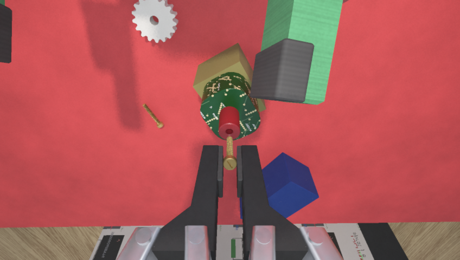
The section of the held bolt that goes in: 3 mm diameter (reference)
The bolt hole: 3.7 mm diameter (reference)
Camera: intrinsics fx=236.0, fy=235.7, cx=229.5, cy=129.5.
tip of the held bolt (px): [229, 138]
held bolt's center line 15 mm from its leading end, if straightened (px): [229, 160]
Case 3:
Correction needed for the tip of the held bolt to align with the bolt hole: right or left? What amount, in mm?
0.1 mm left
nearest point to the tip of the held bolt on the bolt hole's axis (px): [229, 139]
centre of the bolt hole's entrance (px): [229, 132]
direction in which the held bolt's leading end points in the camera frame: [-0.01, -0.40, 0.92]
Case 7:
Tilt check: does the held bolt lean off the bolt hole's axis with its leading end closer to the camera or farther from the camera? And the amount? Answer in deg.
15° farther
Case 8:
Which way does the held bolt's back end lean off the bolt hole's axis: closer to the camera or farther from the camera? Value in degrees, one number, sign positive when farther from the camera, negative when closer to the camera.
-15
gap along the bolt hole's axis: 5.6 mm
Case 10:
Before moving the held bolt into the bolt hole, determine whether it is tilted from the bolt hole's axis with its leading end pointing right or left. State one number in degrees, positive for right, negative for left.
0
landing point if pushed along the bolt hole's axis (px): [229, 131]
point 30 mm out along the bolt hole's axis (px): [229, 176]
